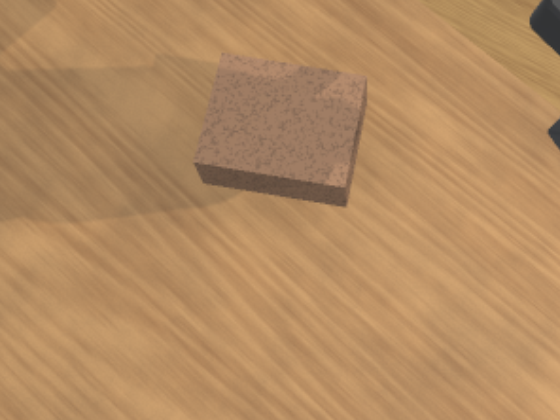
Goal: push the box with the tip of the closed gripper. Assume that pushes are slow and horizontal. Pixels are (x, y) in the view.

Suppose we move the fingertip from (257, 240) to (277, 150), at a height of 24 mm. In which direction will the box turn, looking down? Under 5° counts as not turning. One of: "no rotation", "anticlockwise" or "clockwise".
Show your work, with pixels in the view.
In the view, it goes mostly up.
The center of mass is at (284, 130). Projected to the push's height, it's at (283, 125).
The push's line passes through the center of mass.
Pushing up, through the center of mass, slides it with almost no turn.
Answer: no rotation
